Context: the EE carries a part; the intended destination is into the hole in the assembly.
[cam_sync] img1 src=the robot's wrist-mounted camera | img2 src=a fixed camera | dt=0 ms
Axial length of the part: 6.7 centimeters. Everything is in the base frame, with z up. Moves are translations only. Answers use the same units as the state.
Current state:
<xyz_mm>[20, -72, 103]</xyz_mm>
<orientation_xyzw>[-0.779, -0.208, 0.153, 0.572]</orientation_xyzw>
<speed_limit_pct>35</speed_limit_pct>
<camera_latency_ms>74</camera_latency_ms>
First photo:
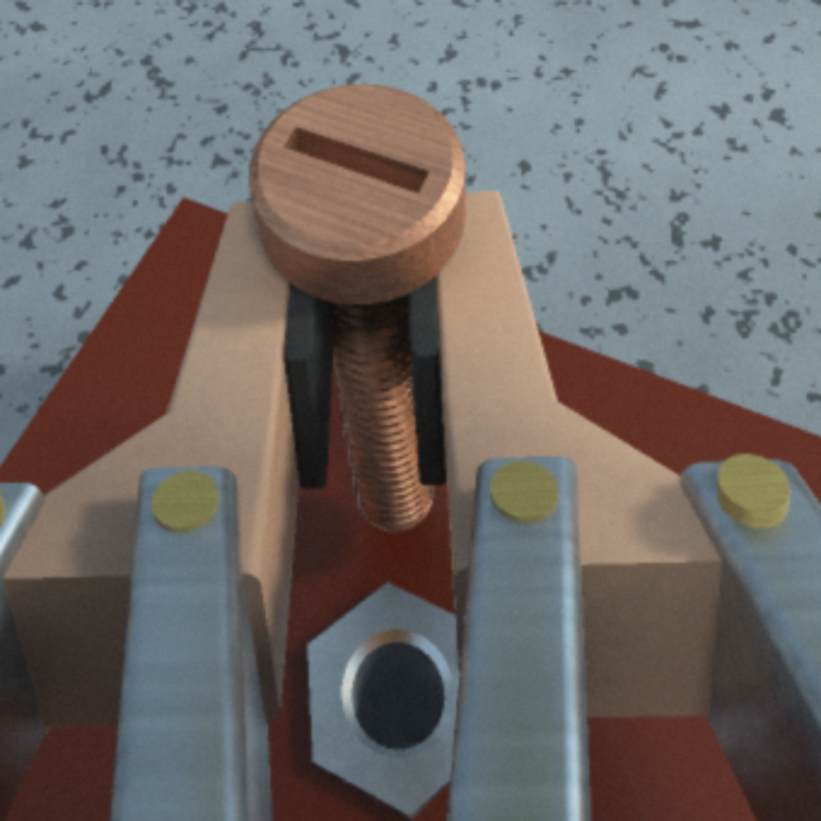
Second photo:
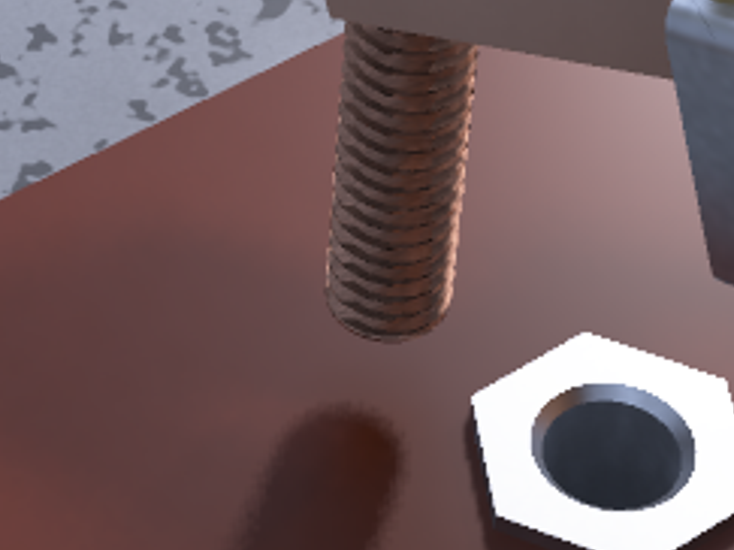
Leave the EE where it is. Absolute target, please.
[20, -72, 103]

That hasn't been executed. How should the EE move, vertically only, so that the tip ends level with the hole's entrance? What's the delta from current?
[0, 0, -5]
